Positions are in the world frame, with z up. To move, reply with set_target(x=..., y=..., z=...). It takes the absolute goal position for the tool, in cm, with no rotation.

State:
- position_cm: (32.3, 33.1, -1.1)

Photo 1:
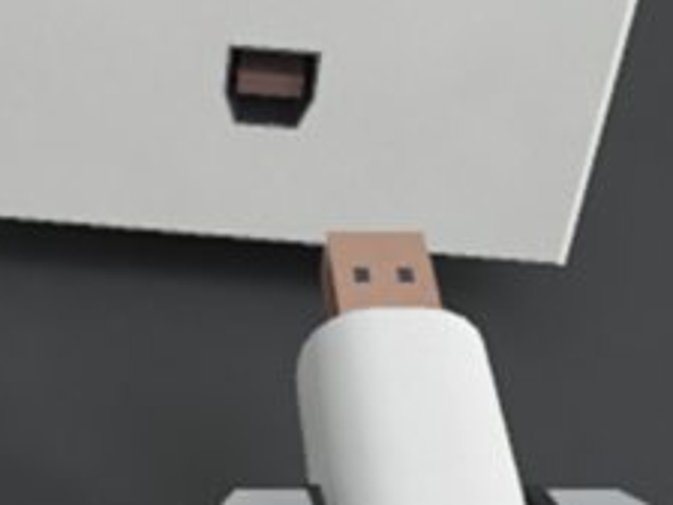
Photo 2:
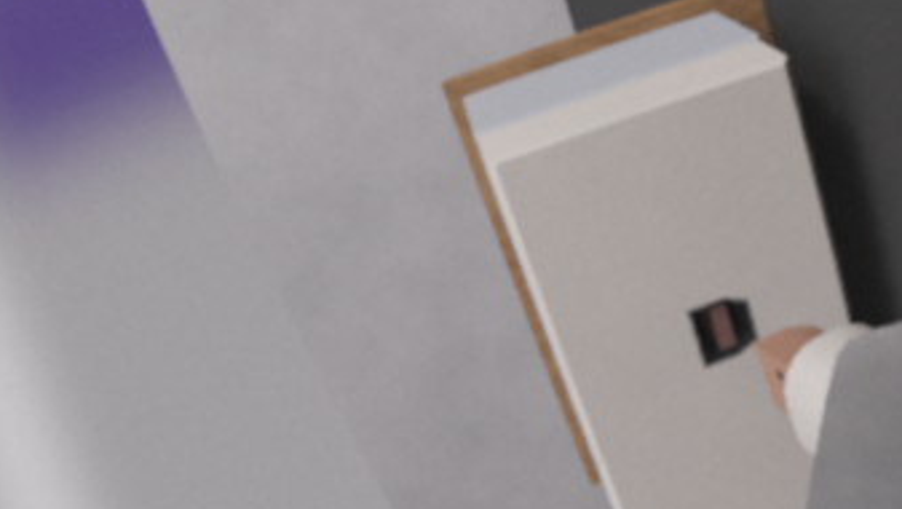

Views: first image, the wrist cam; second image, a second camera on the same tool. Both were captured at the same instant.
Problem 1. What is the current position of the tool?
(32.3, 33.1, -1.1)
